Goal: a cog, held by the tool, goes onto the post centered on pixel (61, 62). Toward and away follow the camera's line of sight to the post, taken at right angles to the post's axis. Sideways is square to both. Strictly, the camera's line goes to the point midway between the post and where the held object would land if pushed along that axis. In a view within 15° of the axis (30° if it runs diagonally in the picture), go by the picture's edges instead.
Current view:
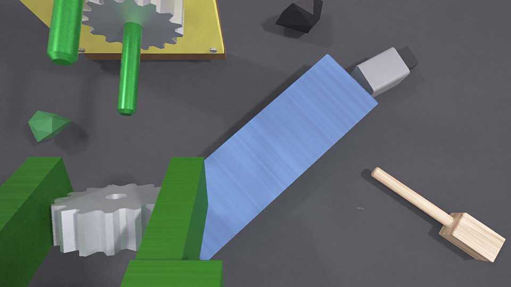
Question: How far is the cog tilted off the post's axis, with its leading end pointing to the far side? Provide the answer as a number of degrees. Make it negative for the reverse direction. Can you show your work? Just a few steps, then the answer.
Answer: If it were straight, the cog would be seen about 87° from end-on
It's seen about 104° from end-on
Its back end leans 104 - 87 = 17° to the far side, so its leading end points to the near side
Answer: -17

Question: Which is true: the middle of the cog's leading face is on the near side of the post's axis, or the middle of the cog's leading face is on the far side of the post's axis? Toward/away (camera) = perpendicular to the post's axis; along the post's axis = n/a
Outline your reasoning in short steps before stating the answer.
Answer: Leading end at (116, 196), post at (61, 62)
Gap along the axis ≈ 32.9 mm
Pushed straight on, it lands at (123, 110)
Its miss has a component of 38.4 px to the far side
Scale that way ≈ 0.98 px/mm
Offset = 38.4 / 0.98 = 39.2 mm
Answer: far side

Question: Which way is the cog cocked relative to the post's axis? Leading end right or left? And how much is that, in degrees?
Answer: 8° left

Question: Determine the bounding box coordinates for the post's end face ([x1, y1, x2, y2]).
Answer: [52, 58, 71, 65]

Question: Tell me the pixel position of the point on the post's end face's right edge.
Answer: (71, 63)

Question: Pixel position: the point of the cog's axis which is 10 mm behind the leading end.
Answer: (117, 222)

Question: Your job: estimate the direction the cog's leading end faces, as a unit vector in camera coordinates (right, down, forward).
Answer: [0.00, -0.99, -0.11]

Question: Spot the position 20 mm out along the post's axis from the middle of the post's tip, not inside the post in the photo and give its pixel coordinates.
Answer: (52, 135)

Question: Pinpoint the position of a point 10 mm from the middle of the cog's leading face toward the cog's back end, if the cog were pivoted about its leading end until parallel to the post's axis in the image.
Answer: (114, 224)
